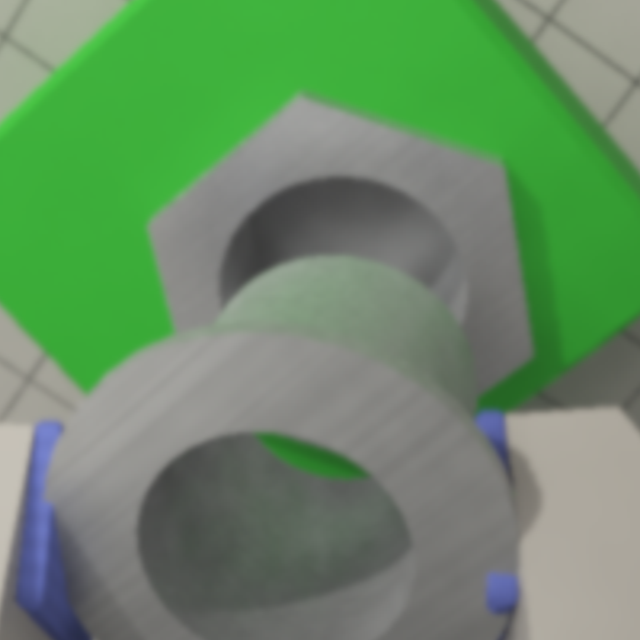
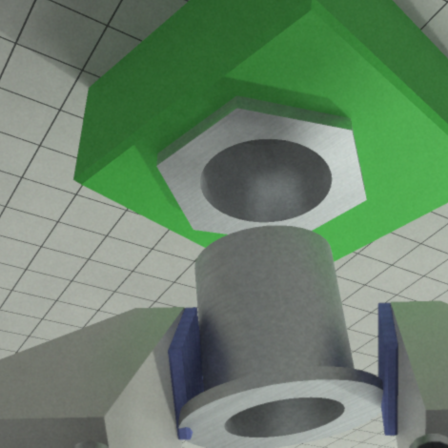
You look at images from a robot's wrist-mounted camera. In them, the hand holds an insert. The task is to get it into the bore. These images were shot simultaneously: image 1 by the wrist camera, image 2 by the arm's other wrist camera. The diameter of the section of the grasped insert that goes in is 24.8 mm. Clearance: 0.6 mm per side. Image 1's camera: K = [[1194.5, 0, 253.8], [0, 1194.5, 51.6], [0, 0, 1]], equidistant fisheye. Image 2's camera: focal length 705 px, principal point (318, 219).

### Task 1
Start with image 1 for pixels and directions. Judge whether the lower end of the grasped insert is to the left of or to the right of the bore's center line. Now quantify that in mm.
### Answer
right, 1 mm

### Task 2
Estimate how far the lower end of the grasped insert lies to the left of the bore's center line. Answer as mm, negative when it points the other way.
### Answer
-1

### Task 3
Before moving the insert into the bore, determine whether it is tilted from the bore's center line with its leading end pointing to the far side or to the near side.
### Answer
far side

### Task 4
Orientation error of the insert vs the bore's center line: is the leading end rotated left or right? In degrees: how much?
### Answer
right, 5 degrees

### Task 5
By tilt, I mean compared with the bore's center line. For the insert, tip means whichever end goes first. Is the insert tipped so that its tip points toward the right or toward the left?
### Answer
Its tip points toward the right.
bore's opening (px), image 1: (342, 293)
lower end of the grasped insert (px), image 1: (339, 385)
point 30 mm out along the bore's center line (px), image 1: (315, 443)
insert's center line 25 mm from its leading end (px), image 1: (283, 528)
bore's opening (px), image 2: (266, 183)
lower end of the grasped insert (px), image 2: (264, 262)
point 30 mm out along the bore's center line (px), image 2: (272, 319)
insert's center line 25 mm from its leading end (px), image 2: (282, 396)
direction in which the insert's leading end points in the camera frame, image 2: [-0.16, -0.84, 0.52]
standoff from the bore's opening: 19 mm
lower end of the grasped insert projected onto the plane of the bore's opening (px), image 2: (261, 181)
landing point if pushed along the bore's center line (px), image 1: (352, 299)

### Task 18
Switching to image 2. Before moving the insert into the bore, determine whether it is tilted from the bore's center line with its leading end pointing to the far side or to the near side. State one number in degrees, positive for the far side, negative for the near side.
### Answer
-4

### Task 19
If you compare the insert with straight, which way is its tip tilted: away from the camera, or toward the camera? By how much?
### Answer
Toward the camera, 4 degrees

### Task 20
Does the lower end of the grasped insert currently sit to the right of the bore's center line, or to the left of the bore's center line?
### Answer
left

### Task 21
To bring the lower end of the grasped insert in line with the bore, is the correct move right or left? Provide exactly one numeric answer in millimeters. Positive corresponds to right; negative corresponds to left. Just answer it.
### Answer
1
